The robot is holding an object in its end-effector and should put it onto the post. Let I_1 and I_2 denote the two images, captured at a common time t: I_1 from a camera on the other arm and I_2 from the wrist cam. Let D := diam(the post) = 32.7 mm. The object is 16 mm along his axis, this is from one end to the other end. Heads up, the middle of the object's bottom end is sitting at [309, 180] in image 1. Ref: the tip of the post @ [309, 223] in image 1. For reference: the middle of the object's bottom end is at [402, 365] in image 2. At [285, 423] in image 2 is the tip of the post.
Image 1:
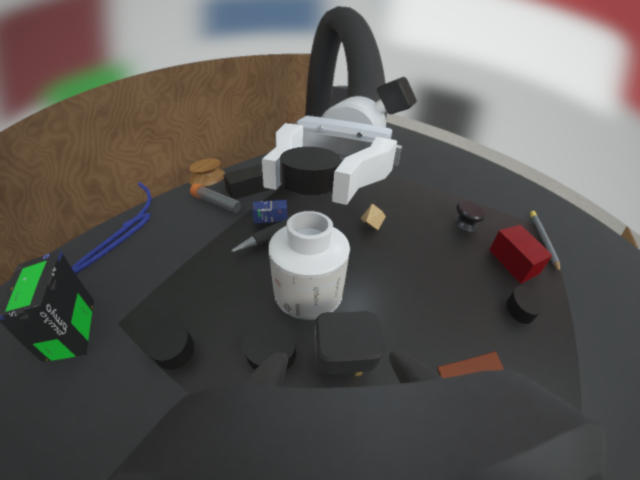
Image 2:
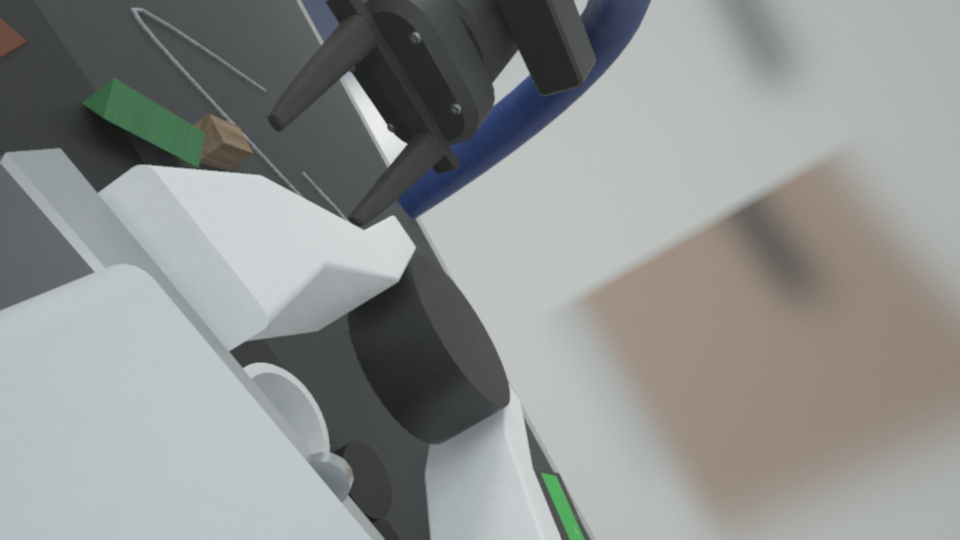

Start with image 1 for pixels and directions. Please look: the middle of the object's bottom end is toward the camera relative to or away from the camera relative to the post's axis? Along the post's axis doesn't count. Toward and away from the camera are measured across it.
away
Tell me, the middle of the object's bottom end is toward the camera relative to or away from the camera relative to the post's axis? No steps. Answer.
away
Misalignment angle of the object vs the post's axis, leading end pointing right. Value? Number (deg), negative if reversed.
-1.4
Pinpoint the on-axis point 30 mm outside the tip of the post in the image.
[310, 186]
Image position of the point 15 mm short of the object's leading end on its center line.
[310, 159]
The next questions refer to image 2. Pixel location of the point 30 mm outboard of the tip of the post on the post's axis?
[389, 363]
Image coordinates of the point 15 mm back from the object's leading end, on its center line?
[457, 331]
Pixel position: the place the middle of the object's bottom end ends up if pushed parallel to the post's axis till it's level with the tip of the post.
[286, 432]
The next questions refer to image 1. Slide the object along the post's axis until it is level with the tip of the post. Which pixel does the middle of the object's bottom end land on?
[308, 221]
